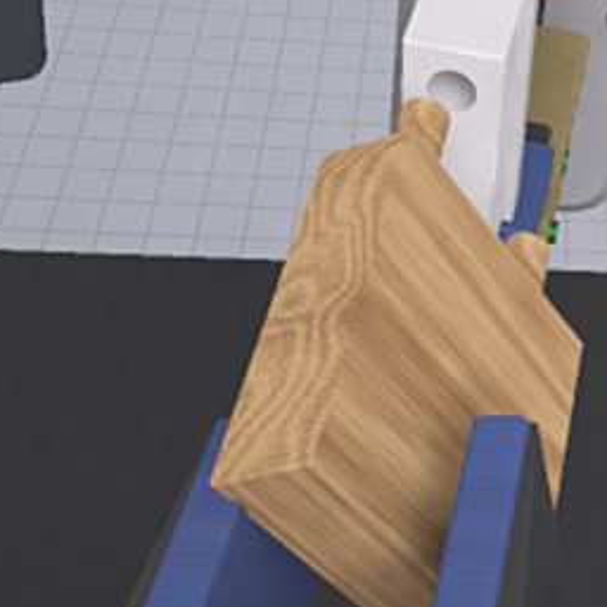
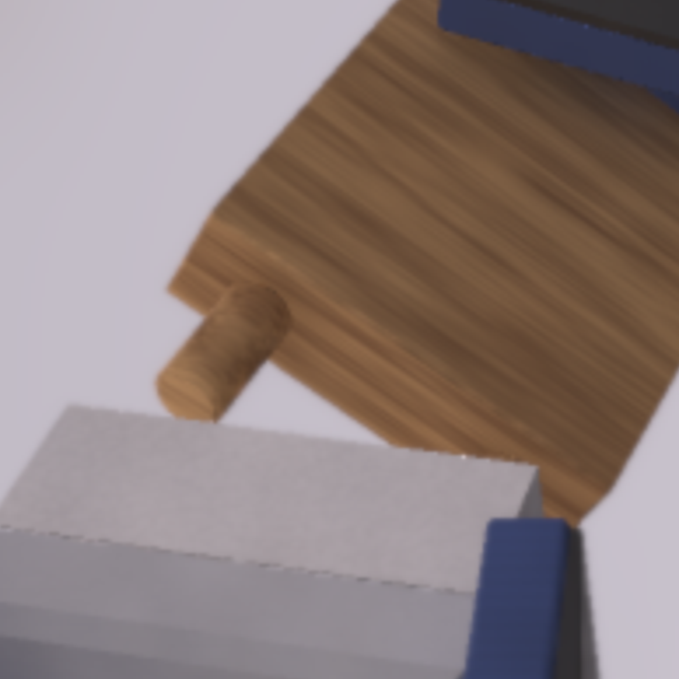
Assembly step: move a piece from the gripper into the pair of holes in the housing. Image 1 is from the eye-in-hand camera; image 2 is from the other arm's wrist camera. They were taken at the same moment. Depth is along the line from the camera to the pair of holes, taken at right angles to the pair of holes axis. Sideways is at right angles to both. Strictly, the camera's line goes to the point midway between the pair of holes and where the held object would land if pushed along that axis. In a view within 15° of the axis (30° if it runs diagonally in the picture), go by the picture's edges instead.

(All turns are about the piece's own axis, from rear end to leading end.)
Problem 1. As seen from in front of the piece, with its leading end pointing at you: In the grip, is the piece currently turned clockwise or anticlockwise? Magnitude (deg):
clockwise, 21 degrees

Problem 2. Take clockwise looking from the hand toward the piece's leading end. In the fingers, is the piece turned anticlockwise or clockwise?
anticlockwise

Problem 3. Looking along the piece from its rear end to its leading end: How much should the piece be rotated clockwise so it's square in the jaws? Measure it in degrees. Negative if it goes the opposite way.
21
